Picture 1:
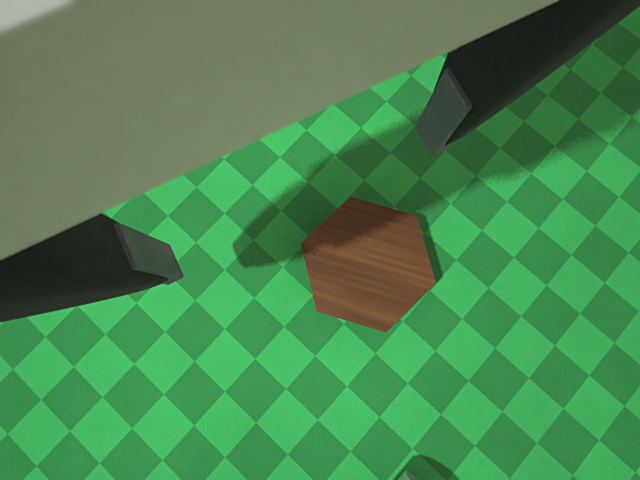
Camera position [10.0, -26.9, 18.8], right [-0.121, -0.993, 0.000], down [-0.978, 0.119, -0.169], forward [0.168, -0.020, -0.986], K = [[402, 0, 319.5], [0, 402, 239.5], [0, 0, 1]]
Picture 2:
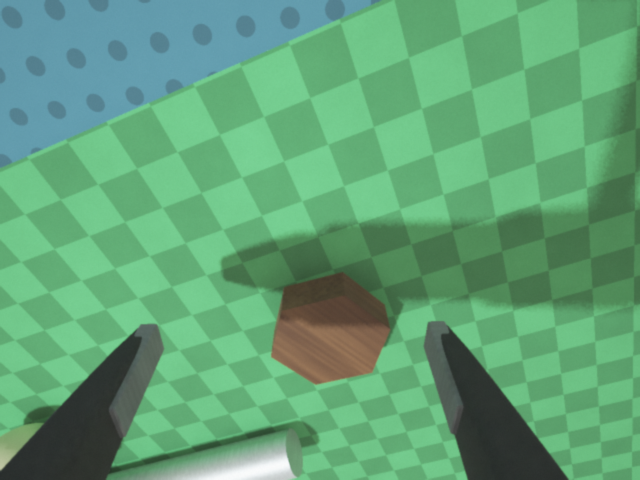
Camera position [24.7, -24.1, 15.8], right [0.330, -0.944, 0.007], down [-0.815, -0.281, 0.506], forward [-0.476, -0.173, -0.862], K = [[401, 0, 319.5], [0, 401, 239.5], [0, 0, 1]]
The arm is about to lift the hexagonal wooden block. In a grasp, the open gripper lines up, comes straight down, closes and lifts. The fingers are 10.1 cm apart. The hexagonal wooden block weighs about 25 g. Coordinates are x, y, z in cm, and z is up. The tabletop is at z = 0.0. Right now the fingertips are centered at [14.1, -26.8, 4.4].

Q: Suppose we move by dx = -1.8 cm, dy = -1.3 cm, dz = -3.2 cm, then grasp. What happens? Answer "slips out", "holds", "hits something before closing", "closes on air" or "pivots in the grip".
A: holds

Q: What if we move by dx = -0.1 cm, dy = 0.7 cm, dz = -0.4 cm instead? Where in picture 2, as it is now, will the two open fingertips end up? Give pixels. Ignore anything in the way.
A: [145, 326] and [404, 323]

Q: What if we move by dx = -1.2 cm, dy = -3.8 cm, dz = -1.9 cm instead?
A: [257, 344] and [479, 342]
